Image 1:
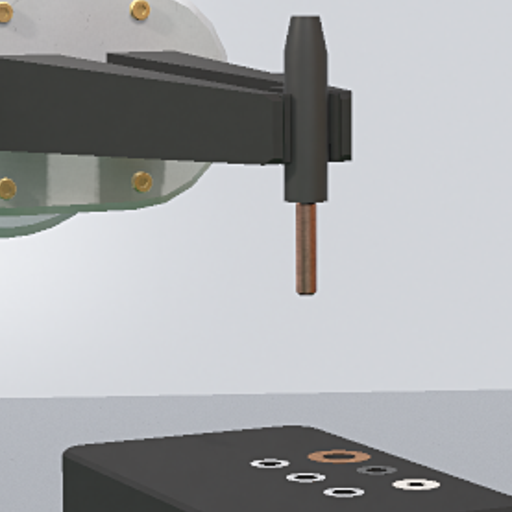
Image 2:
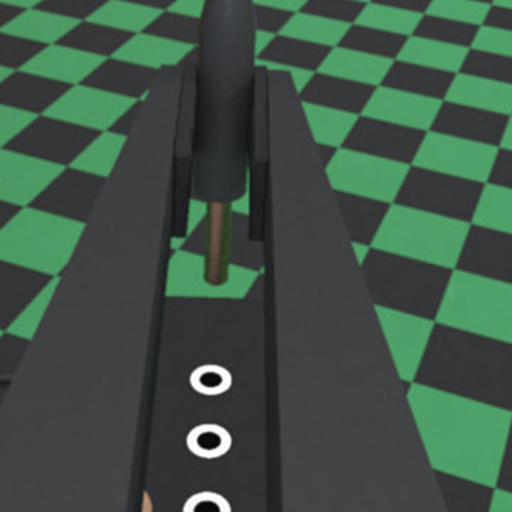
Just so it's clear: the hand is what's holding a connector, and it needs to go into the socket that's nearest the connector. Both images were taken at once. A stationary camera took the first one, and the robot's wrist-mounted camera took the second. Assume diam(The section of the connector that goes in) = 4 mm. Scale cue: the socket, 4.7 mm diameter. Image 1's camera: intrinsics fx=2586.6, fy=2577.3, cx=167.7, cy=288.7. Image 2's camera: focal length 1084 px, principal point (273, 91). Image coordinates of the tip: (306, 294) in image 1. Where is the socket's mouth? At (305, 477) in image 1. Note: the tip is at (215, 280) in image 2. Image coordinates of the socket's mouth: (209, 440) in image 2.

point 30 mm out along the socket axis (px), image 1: (305, 323)
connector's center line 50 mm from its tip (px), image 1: (305, 32)
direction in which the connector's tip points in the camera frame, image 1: [0.01, 0.99, 0.13]
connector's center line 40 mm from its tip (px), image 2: (225, 61)
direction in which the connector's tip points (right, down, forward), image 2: [-0.06, 0.88, 0.47]
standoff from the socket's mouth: 35.6 mm
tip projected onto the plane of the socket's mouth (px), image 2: (208, 439)
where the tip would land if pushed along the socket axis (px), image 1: (307, 477)
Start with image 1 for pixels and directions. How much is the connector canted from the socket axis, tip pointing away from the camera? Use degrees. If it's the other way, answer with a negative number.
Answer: 0
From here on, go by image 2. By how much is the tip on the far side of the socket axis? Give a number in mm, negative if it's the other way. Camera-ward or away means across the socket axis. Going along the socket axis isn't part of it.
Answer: 0.2
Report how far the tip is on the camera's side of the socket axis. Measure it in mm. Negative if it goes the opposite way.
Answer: -0.2
